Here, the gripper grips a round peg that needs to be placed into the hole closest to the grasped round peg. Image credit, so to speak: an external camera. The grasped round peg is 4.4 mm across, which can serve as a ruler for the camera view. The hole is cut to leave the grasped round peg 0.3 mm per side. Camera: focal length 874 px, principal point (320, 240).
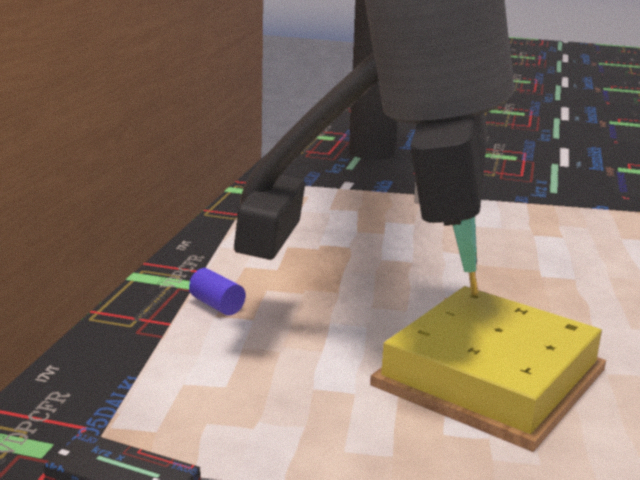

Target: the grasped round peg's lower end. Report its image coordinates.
(475, 294)
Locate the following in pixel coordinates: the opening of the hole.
(474, 296)
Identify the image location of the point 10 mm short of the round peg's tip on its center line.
(473, 279)
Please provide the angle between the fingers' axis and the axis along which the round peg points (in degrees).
0
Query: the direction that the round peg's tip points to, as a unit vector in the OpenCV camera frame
[0.19, 0.90, 0.38]
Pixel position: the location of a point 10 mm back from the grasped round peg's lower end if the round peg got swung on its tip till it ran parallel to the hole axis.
(476, 279)
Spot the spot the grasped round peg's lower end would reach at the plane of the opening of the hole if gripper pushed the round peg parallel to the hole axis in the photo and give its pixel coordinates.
(474, 300)
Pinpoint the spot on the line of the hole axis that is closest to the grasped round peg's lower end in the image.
(474, 290)
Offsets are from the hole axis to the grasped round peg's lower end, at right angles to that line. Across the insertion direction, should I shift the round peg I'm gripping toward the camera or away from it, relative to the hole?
I should shift it away from the camera.
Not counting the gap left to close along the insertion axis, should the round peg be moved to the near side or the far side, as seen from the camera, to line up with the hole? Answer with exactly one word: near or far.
far
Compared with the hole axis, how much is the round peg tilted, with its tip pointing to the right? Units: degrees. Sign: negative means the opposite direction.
13
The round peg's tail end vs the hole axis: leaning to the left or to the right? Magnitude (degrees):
13 deg left
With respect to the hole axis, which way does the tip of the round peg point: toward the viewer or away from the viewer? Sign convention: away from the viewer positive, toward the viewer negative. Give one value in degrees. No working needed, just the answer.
3
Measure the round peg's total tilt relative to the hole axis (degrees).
13
